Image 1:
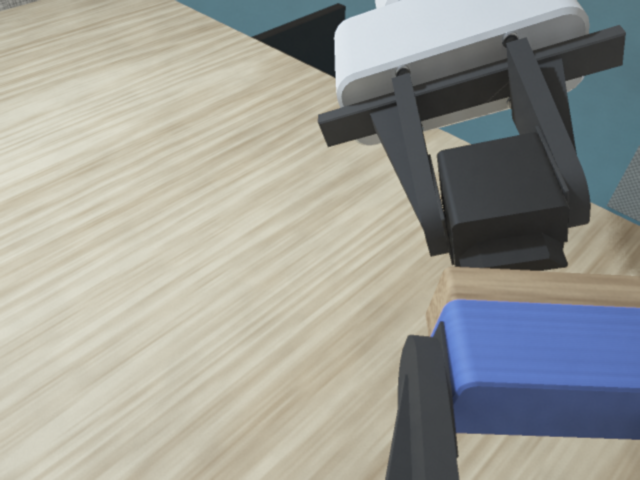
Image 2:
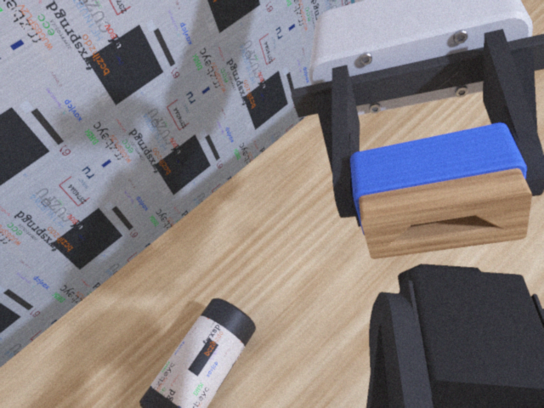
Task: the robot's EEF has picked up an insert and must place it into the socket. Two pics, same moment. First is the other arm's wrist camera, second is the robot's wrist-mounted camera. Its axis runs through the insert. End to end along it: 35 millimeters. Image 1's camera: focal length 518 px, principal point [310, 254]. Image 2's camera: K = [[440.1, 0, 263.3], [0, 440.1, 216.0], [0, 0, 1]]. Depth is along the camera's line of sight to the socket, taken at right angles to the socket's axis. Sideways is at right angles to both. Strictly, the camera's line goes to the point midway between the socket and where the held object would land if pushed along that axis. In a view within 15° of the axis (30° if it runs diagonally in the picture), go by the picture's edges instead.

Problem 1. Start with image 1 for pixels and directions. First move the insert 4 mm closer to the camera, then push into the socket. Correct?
No. Turn the insert 18.9° counterclockwise, as seen from its back end. Then make that move, and push it straight in.
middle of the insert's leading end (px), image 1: [516, 268]
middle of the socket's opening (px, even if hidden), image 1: [527, 297]
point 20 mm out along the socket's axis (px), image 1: [506, 231]
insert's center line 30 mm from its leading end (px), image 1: [490, 182]
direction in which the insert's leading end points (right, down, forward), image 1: [-0.02, 0.78, -0.63]
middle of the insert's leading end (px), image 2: [446, 270]
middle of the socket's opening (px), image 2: [443, 229]
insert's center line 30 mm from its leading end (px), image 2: [474, 383]
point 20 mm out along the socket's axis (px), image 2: [459, 292]
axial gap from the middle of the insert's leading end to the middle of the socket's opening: 11 mm
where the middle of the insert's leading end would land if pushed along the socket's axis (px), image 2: [438, 237]
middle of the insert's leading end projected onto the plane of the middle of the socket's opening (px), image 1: [528, 307]

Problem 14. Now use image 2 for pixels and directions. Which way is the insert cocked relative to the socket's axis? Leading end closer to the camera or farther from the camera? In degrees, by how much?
farther, 1.5°

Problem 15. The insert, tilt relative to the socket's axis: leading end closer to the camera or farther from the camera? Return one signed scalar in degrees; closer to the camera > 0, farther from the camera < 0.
-1.5

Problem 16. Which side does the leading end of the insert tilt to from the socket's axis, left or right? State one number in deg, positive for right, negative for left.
0.0
